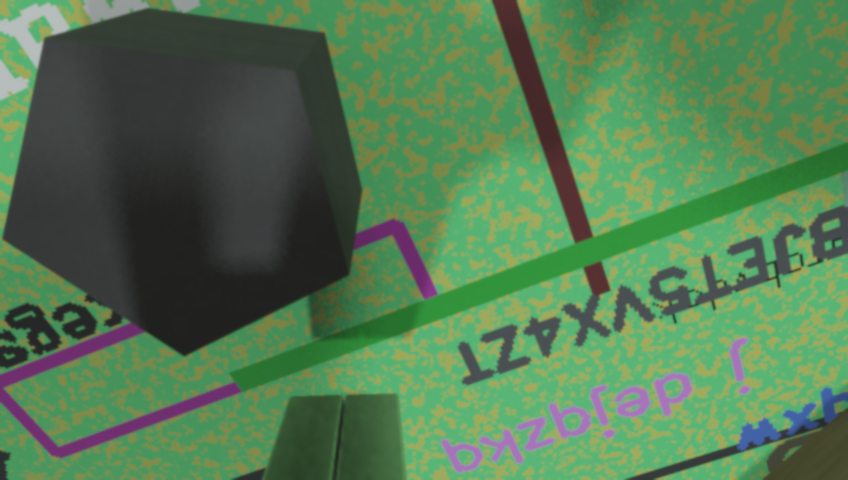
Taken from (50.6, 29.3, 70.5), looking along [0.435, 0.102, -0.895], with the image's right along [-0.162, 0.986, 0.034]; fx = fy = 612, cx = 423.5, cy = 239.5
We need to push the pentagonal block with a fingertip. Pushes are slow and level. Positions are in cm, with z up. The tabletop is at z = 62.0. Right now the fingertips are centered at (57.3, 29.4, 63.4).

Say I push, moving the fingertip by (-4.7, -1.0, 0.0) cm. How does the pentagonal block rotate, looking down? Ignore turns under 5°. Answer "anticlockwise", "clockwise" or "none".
anticlockwise

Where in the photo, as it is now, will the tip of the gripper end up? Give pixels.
(305, 108)

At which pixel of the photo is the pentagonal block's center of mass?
(211, 166)

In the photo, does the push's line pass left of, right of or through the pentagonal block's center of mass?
Right of it
